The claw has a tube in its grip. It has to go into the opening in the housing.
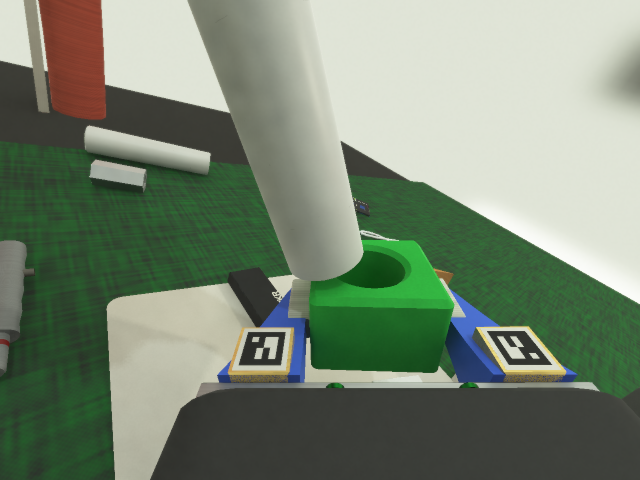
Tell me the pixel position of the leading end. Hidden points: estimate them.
x=325, y=256

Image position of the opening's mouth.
x=367, y=263

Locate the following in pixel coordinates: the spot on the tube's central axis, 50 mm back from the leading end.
x=284, y=114

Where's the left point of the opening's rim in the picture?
x=331, y=261

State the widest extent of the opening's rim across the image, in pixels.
75 px

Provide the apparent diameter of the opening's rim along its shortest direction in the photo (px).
38 px

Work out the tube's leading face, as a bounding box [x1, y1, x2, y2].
[289, 236, 363, 280]

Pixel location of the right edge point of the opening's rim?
x=405, y=265

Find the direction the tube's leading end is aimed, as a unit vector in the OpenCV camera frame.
[0.25, 0.84, 0.48]

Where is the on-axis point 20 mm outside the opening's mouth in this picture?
x=371, y=216

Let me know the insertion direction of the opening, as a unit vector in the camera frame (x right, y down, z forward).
[0.01, 0.90, 0.44]

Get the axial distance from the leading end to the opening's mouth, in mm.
6.3 mm

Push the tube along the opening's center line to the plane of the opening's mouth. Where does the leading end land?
x=325, y=270

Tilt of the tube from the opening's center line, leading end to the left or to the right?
Right

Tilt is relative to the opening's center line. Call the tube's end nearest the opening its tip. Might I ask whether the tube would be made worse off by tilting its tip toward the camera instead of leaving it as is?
No

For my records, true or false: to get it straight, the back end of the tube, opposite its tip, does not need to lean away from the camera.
False

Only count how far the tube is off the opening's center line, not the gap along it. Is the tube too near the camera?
Yes
